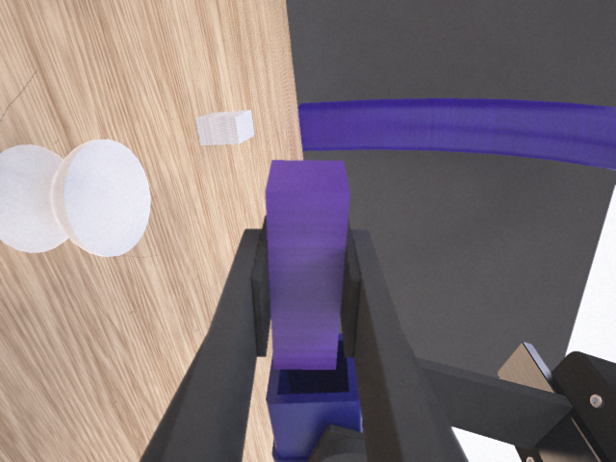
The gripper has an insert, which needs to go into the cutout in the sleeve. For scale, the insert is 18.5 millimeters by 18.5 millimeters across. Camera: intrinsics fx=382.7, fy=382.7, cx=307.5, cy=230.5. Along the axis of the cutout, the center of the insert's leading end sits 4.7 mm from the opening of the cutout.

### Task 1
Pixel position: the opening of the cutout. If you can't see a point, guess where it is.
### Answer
(313, 365)
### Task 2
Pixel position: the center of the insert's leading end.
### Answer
(304, 345)
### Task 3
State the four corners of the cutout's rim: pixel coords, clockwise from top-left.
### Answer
(283, 342), (345, 339), (349, 392), (276, 394)
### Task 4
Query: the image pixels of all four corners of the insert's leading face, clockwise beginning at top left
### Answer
(277, 323), (332, 324), (335, 369), (273, 369)
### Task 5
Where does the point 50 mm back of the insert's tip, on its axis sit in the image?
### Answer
(307, 205)
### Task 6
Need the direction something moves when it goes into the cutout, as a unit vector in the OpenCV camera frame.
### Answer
[0.09, 0.89, 0.46]
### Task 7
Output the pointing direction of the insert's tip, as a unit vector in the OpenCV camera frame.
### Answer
[-0.02, 0.85, 0.53]
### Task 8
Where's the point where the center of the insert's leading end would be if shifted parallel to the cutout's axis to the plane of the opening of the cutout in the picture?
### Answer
(306, 356)
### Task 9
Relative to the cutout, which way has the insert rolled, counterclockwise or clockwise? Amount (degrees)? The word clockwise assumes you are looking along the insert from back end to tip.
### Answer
counterclockwise, 2°
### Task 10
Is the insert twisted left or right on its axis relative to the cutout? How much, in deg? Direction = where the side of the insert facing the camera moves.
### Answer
right, 2°
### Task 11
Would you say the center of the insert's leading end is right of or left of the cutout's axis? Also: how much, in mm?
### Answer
left, 2.0 mm
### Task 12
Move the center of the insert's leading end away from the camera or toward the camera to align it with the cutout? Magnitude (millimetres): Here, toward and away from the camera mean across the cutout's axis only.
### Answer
toward, 4.3 mm
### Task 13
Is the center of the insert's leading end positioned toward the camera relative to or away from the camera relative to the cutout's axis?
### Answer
away
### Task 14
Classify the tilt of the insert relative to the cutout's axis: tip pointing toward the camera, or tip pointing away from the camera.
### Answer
away
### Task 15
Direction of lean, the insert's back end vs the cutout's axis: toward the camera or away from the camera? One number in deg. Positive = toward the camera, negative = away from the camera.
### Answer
5
